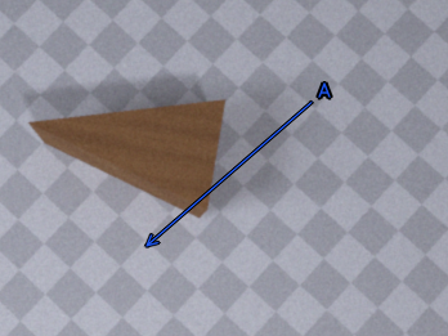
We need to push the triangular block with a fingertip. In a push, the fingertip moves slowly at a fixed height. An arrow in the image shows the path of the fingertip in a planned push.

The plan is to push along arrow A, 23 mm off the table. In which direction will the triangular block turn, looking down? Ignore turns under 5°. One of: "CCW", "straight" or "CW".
CW
